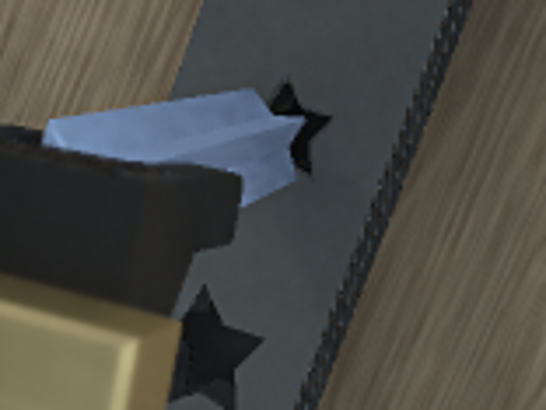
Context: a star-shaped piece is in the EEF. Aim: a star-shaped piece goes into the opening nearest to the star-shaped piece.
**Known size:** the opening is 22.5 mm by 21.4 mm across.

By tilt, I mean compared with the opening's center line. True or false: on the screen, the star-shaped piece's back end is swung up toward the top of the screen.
False

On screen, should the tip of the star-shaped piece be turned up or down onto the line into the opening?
down

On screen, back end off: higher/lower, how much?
Lower, 7°

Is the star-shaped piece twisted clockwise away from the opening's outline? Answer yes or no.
No

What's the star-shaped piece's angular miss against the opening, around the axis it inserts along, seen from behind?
10 degrees counterclockwise

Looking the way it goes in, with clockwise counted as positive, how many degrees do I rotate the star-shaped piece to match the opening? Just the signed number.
+10

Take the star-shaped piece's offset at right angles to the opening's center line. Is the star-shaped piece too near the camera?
No

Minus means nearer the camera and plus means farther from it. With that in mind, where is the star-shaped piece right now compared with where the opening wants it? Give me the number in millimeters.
+2 mm

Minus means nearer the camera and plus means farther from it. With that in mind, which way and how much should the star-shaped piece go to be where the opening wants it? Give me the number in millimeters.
-2 mm

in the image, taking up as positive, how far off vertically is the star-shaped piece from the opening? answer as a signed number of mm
-3 mm
